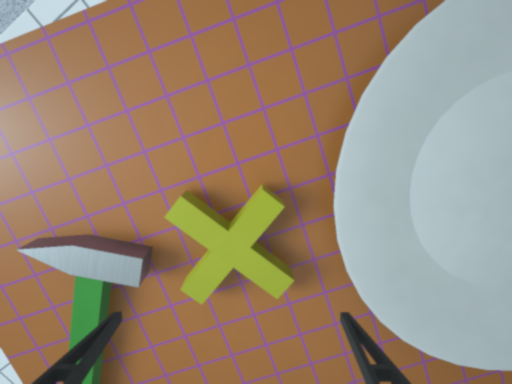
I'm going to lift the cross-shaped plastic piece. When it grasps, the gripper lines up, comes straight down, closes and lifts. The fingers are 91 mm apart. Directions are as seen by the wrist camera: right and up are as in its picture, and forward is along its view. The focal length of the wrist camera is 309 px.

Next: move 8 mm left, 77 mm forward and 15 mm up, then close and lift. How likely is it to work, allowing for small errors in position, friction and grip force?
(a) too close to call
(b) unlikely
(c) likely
c

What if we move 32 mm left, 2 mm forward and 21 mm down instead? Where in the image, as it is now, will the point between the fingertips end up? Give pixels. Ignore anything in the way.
(155, 363)

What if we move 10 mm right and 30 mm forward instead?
(256, 292)

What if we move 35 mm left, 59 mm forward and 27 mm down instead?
(180, 322)

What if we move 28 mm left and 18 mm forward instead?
(175, 300)

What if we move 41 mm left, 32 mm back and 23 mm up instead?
(92, 282)

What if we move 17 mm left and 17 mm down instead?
(190, 357)
